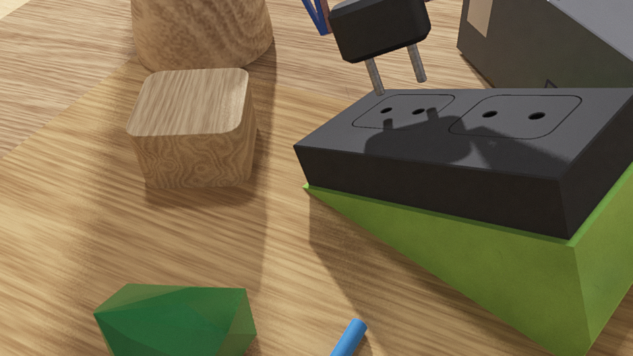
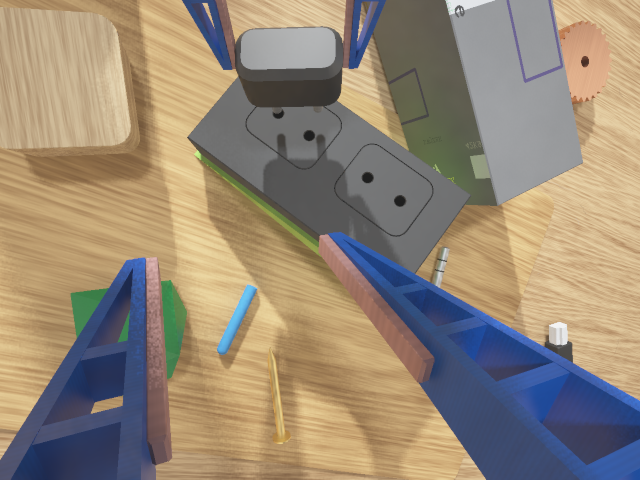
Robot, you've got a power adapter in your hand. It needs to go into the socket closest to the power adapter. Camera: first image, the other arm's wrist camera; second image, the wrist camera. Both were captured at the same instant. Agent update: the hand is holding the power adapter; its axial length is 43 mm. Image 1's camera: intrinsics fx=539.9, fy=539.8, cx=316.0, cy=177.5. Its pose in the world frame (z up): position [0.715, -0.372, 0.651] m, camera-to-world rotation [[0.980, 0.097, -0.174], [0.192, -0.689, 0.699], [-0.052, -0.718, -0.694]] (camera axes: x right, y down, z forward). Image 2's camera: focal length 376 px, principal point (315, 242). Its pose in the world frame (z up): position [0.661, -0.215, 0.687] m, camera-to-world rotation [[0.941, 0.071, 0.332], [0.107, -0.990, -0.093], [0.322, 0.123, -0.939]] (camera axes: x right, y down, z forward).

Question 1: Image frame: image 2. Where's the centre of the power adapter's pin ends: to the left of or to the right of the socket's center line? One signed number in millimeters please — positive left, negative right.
-3
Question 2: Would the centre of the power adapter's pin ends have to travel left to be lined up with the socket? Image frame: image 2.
yes
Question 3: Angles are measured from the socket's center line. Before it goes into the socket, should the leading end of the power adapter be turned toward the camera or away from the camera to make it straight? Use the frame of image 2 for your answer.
away
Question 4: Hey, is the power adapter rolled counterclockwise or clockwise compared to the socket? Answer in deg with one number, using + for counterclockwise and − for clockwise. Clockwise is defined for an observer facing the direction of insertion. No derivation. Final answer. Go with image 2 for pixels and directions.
37
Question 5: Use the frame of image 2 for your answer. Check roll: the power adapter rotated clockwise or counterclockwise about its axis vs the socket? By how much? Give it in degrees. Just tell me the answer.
37° counterclockwise
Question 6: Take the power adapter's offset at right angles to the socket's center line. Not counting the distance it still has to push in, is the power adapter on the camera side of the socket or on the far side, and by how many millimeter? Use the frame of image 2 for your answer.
On the far side, 3 mm.
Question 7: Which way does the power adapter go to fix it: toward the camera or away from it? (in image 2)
Toward the camera, 3 mm.
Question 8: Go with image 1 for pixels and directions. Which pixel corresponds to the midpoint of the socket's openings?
(401, 110)
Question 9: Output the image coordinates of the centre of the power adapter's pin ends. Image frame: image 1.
(401, 88)
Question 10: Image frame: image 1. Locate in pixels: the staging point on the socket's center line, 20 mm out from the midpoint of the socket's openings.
(389, 69)
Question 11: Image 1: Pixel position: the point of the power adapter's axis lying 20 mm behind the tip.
(387, 45)
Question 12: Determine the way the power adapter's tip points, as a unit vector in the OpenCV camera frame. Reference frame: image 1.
[0.36, 0.85, 0.39]
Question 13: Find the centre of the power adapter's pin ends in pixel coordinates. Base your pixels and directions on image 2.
(297, 109)
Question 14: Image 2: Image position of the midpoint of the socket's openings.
(293, 124)
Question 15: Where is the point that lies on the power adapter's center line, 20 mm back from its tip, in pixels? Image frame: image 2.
(293, 84)
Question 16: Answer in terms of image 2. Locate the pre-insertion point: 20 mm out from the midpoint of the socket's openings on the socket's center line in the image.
(290, 103)
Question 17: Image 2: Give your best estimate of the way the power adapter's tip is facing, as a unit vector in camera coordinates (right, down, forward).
[0.03, 0.16, 0.99]
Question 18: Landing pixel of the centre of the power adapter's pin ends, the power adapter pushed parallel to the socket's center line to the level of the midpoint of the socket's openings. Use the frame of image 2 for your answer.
(298, 118)
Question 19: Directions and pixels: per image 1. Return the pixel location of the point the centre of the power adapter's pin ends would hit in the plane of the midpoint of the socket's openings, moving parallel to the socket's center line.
(407, 107)
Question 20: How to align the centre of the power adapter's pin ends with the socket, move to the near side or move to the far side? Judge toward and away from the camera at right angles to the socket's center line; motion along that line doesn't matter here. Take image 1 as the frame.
near side
